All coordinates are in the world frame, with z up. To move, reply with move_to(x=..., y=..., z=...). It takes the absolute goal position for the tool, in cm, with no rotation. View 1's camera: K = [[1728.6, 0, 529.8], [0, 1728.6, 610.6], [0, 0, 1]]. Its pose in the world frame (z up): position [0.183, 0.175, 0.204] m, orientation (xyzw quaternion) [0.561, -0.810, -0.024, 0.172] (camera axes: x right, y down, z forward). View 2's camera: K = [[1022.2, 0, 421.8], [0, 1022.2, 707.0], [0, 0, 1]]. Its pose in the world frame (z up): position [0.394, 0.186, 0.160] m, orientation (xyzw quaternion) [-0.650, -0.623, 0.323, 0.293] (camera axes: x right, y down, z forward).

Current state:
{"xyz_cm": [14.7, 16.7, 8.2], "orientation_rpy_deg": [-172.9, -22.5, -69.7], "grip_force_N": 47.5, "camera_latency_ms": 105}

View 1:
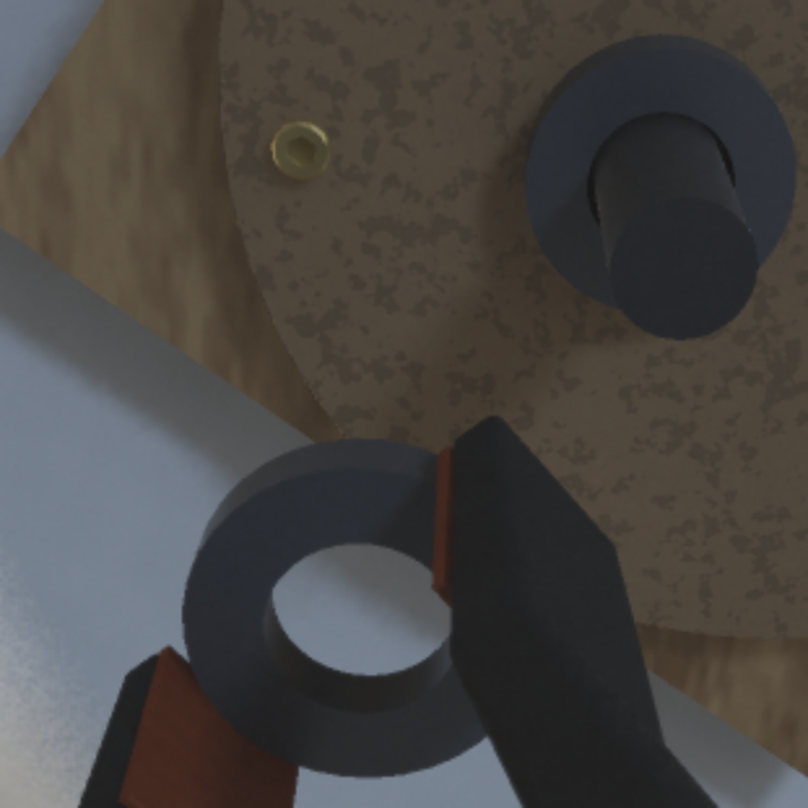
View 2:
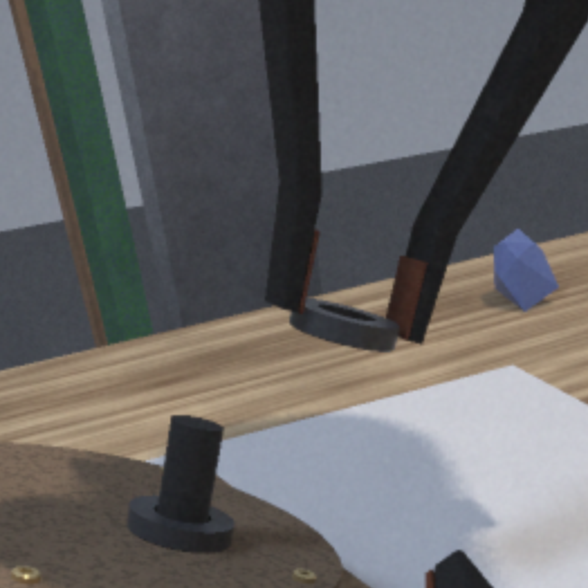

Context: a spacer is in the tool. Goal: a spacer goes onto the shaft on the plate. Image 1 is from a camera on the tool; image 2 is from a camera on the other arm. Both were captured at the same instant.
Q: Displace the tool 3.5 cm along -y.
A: move_to(x=14.7, y=13.2, z=8.2)
